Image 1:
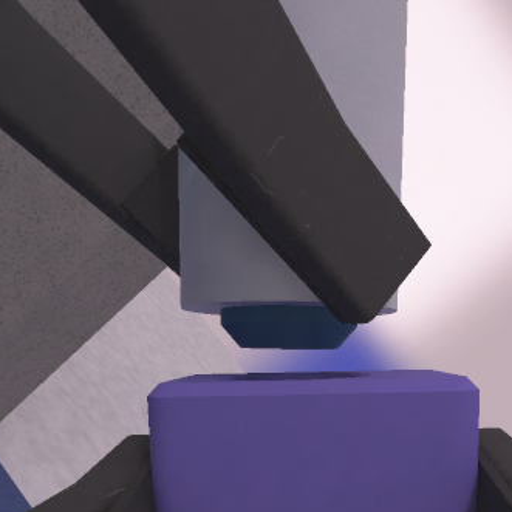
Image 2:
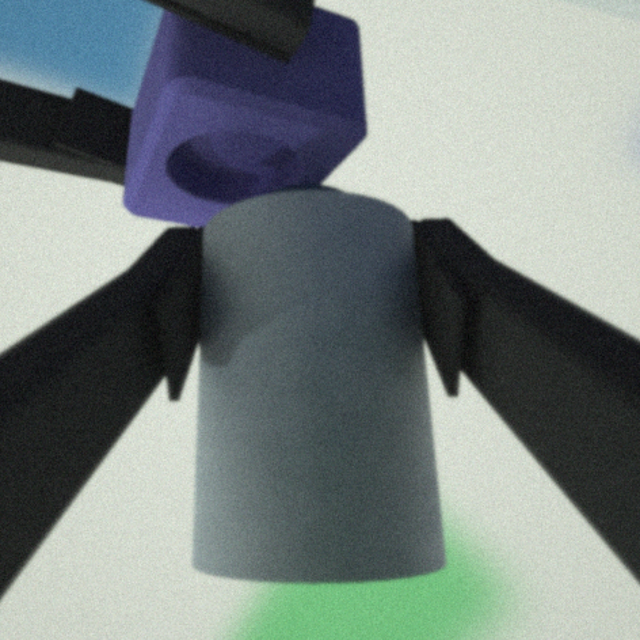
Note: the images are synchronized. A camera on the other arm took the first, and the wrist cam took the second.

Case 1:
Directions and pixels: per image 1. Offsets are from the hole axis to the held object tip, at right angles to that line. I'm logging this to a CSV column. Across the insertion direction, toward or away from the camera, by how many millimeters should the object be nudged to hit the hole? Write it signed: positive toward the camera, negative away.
16

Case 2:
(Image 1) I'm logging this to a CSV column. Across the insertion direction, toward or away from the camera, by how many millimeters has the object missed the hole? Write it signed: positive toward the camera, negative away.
-16

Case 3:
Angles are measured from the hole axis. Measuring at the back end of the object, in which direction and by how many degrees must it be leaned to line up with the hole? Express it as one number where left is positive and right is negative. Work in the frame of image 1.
+2°

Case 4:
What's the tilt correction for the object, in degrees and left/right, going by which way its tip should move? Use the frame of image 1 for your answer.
2° right
